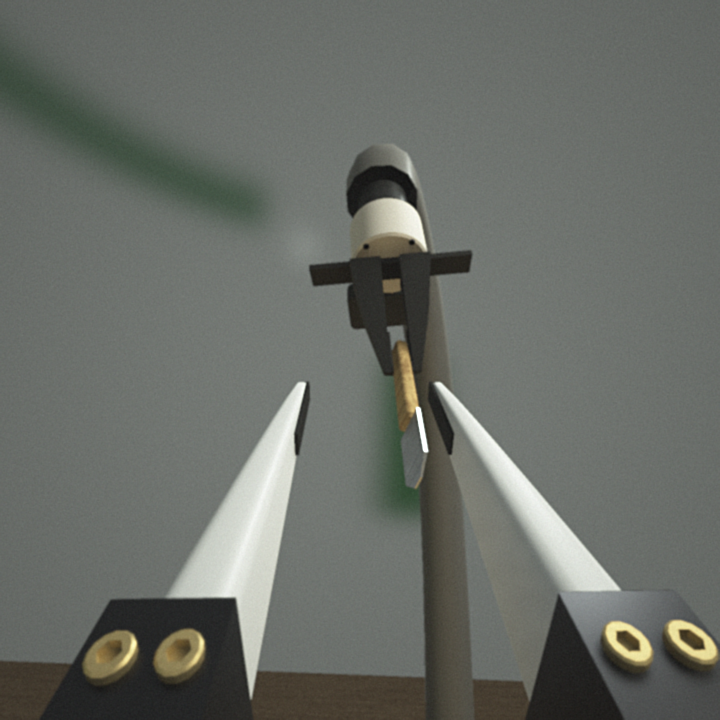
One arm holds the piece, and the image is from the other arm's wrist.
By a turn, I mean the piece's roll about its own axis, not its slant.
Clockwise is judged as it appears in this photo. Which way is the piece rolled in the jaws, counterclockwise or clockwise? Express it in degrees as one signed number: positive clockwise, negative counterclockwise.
22

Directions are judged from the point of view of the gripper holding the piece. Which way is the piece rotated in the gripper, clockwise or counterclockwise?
counterclockwise
